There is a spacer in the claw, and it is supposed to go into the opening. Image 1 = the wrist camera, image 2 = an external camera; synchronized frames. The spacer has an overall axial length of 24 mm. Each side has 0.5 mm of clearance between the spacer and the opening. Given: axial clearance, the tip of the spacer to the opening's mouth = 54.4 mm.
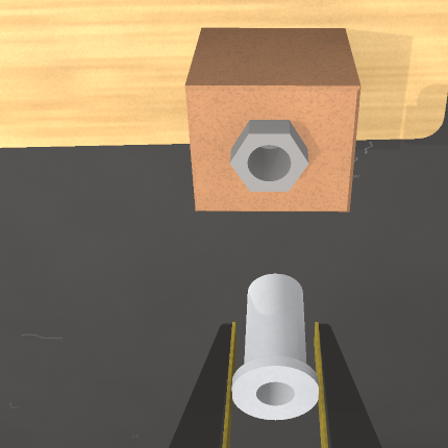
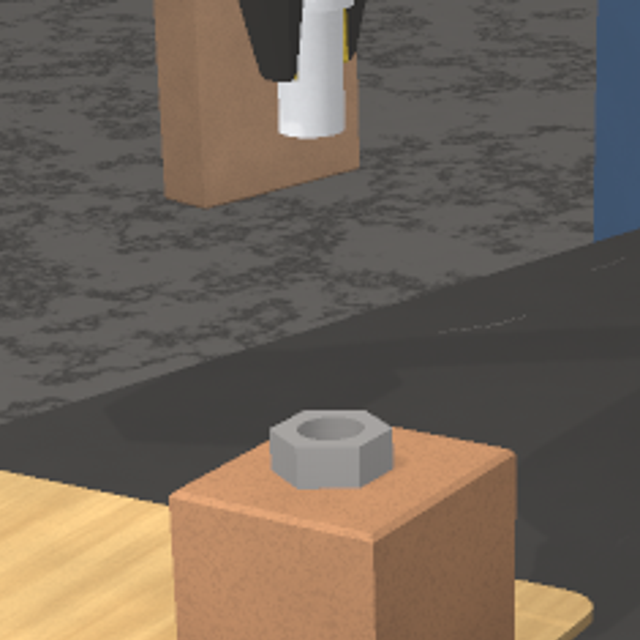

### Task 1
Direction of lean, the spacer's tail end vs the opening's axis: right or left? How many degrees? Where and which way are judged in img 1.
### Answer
0°
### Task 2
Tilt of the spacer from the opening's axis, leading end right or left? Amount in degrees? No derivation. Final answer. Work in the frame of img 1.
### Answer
0°
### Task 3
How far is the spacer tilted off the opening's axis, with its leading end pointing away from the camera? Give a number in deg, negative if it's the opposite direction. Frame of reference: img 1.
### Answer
-1
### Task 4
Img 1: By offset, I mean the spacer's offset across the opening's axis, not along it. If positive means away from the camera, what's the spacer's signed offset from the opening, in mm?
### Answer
-3.3 mm
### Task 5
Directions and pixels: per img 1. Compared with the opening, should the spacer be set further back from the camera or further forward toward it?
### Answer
Further back
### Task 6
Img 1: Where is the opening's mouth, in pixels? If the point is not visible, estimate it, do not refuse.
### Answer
[269, 163]
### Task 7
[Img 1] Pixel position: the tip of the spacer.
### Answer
[275, 293]
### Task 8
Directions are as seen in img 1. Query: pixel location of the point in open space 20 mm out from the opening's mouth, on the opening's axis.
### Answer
[268, 205]
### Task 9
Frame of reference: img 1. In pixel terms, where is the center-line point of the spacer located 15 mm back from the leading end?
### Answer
[275, 353]
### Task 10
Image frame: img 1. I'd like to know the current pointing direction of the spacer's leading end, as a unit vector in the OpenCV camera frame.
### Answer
[0.00, -0.56, 0.83]
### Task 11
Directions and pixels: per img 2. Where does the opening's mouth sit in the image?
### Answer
[330, 428]
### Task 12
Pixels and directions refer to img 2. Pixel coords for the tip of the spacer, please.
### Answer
[311, 129]
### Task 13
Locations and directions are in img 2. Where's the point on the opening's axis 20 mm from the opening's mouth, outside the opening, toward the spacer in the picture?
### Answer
[327, 323]
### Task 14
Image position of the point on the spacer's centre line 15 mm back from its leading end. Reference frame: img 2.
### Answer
[310, 43]
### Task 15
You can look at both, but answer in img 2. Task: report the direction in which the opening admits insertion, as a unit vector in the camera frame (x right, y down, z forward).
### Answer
[0.05, 0.90, 0.43]
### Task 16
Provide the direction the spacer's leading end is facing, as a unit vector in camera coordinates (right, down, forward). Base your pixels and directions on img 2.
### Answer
[0.04, 0.90, 0.43]
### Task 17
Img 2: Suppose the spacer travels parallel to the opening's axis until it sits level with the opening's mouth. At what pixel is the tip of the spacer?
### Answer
[320, 422]
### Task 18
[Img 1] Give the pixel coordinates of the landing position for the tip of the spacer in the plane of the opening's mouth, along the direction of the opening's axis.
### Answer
[275, 153]
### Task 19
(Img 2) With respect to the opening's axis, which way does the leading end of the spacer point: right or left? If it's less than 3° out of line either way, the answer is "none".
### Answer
none
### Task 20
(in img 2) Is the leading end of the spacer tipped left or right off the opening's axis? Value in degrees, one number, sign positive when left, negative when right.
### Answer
1
